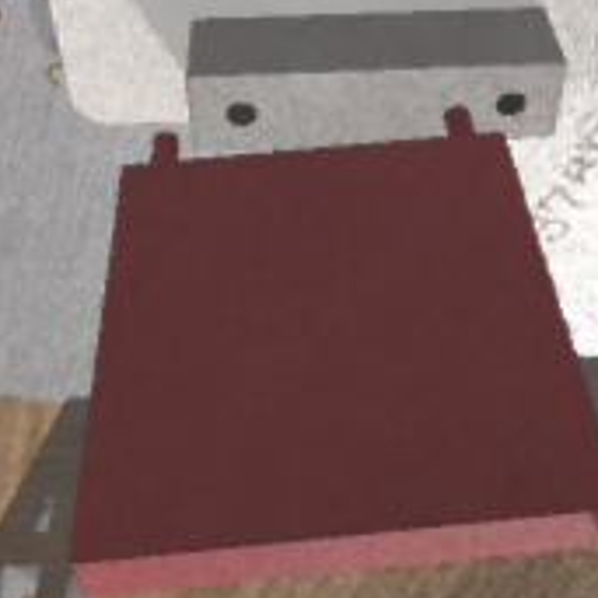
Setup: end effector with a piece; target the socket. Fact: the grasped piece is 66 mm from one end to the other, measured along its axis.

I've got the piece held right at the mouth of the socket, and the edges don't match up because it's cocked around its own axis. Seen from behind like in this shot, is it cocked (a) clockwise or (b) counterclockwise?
b

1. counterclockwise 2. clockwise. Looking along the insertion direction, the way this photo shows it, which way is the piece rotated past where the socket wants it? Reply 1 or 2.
1

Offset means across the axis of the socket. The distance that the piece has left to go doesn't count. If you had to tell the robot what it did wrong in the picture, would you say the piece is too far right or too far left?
I'd say it's too far left.

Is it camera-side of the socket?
Yes.

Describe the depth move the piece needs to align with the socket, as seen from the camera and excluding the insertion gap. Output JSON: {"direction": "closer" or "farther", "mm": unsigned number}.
{"direction": "farther", "mm": 6}

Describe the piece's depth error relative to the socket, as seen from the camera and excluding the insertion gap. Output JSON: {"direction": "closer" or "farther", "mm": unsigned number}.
{"direction": "closer", "mm": 6}
